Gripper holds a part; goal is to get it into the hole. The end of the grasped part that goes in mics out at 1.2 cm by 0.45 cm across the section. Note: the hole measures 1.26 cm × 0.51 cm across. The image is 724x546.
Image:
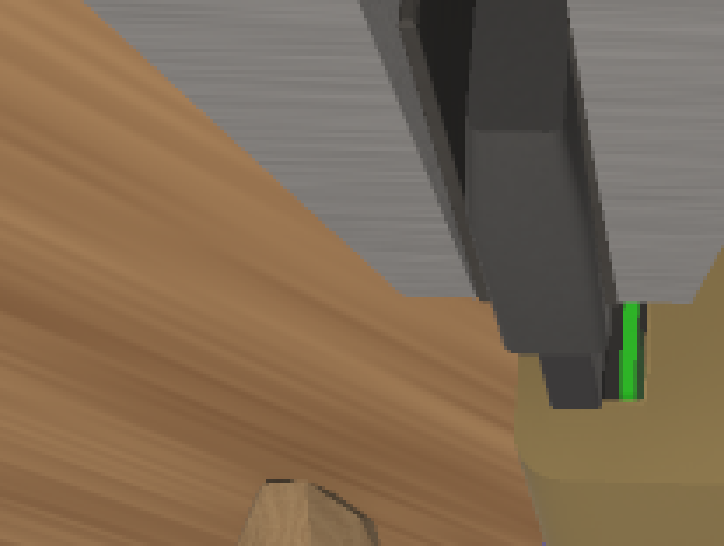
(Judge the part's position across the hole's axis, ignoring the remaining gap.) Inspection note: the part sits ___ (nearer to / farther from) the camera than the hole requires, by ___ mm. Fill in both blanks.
Nearer to, 2.7 mm
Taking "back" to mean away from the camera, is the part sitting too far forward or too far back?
too far forward
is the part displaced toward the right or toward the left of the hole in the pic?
toward the left
